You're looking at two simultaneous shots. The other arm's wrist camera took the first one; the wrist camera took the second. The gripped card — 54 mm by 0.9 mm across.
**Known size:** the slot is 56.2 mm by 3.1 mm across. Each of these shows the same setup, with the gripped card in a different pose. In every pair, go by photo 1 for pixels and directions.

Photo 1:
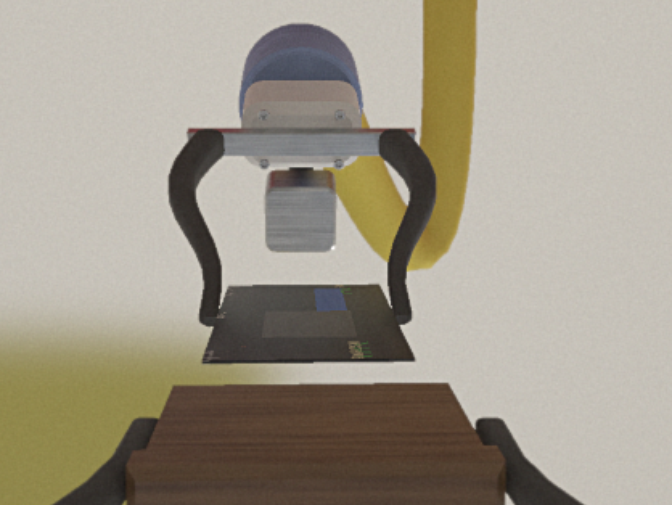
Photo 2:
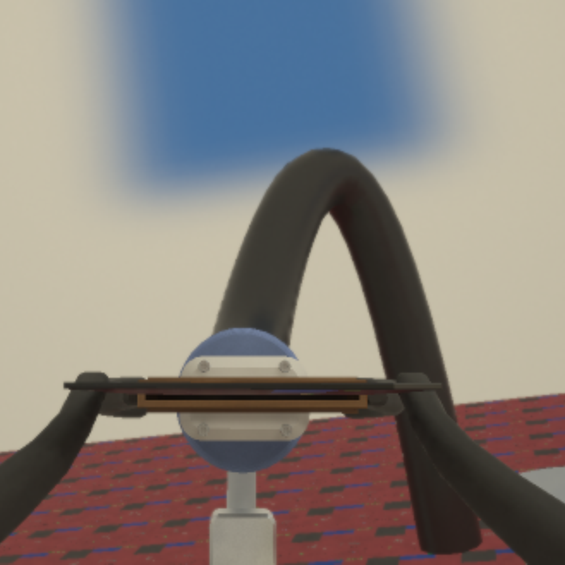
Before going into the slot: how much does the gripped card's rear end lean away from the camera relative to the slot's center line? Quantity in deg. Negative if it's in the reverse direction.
0.0
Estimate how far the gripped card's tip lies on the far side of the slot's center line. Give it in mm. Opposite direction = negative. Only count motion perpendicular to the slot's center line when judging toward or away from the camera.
0.0
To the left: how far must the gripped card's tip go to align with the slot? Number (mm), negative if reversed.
0.0
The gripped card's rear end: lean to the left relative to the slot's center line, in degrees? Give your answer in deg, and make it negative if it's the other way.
0.0
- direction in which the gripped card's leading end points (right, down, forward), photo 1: [0.03, 0.00, -1.00]

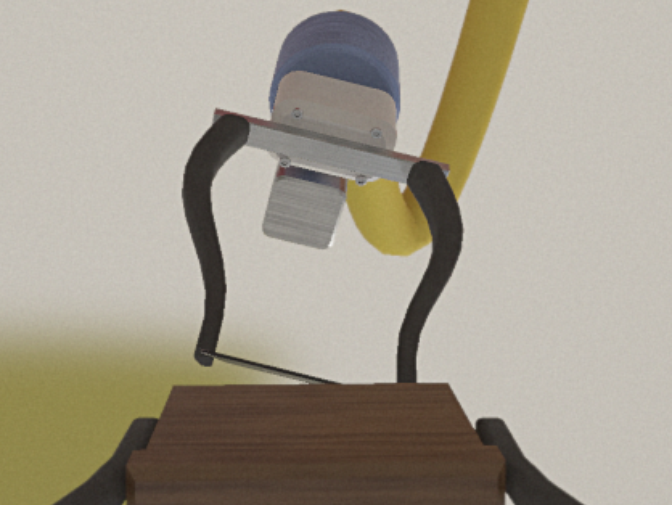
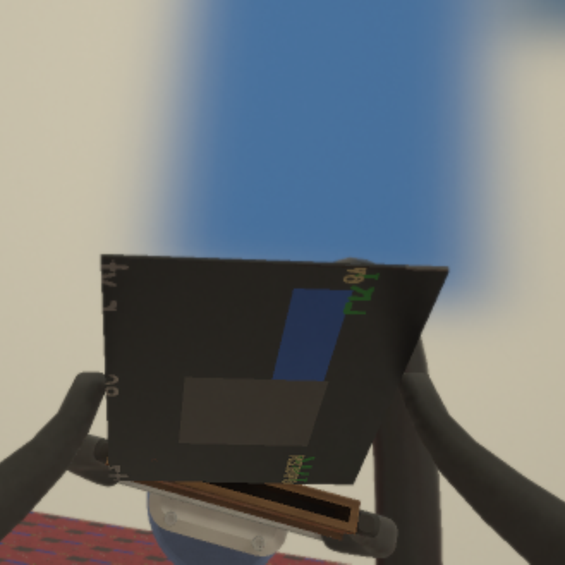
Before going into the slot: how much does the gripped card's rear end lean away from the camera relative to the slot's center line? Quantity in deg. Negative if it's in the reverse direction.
19.1
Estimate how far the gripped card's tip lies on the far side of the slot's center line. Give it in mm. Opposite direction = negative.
-0.1
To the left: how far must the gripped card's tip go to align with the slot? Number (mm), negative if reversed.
0.0
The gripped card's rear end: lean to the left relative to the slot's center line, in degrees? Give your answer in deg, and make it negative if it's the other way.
1.4
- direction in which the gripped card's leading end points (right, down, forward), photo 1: [0.03, -0.33, -0.94]

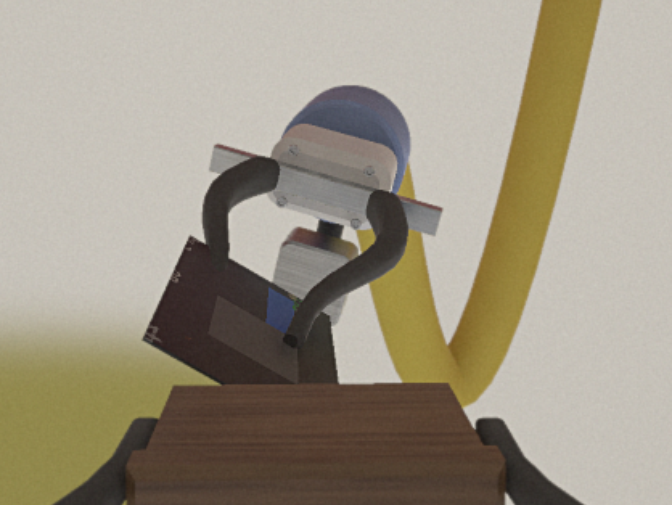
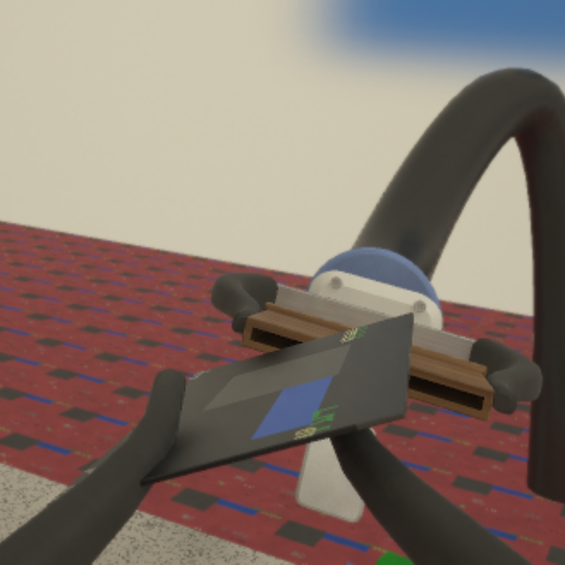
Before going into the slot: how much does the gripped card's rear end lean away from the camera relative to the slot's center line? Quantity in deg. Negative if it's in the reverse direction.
-6.2
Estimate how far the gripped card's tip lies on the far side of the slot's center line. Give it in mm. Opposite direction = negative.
2.4
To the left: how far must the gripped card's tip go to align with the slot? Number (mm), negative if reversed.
-14.6
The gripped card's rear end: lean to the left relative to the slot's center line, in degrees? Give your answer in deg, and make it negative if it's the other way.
0.5
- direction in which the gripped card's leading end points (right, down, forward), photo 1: [0.03, 0.11, -0.99]

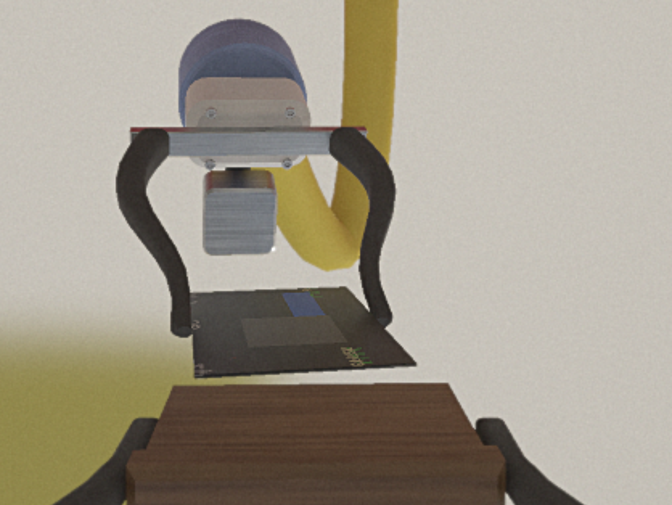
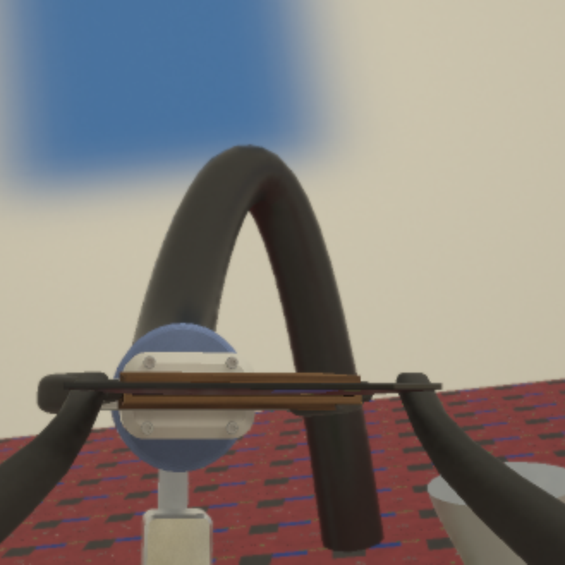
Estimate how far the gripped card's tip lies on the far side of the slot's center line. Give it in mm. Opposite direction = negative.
-1.0
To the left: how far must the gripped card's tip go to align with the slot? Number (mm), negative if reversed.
-0.3
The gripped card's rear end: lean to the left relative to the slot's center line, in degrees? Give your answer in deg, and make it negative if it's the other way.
7.9
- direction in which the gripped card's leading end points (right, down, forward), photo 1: [0.17, 0.00, -0.99]

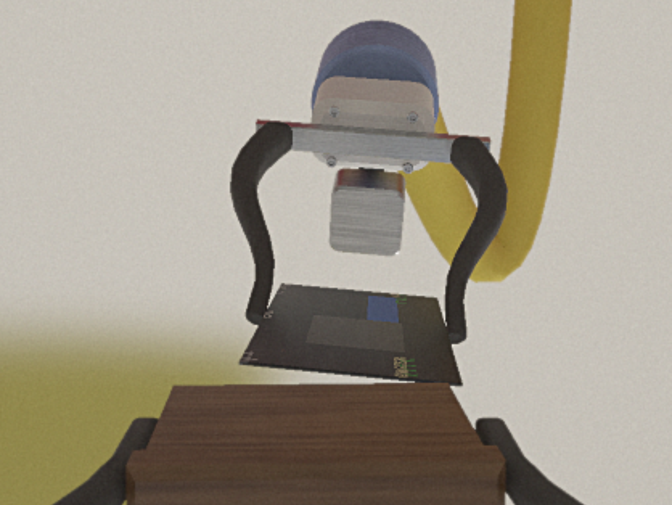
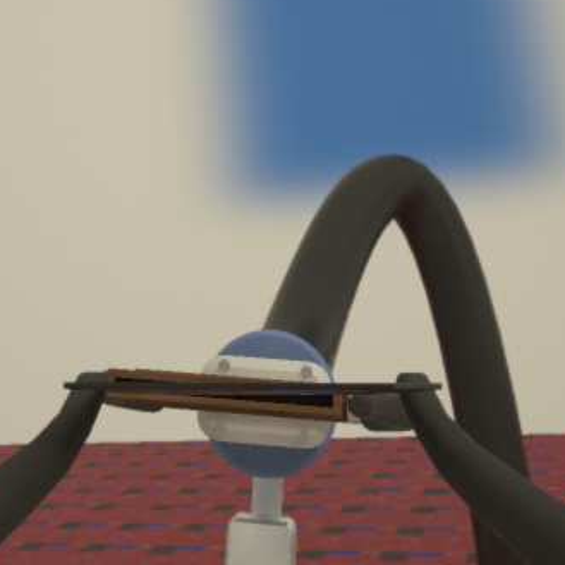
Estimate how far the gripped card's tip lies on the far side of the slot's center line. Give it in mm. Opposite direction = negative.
1.5
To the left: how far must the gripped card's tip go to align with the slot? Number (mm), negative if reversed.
9.5
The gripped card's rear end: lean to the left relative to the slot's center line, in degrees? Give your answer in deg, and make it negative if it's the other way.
-6.1
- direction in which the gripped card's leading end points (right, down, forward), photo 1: [-0.07, 0.00, -1.00]
